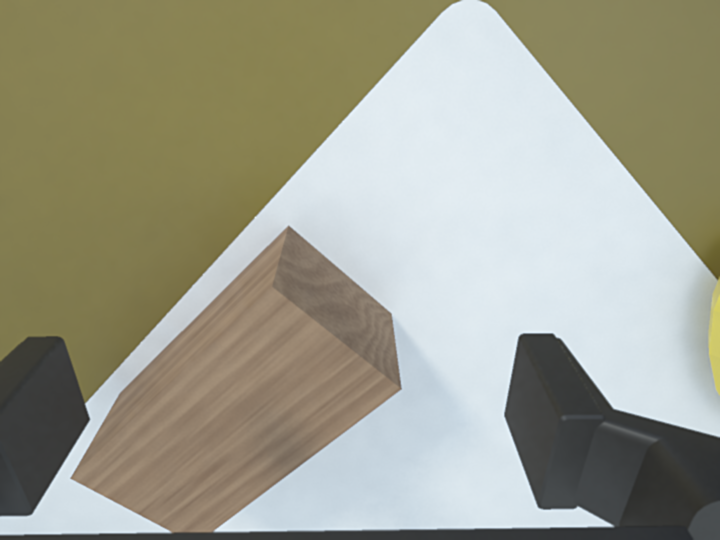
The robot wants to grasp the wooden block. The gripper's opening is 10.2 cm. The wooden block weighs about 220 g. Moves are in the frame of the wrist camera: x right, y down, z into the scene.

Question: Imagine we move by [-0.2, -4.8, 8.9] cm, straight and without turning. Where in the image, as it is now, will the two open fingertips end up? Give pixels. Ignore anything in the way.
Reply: [194, 217] and [442, 216]

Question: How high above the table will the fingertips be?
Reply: -0.6 cm

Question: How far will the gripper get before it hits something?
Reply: About 9.2 cm

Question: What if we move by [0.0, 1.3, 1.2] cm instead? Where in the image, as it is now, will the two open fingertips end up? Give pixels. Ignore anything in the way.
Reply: [104, 419] and [496, 415]

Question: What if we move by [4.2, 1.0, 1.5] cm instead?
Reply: [270, 405] and [652, 402]
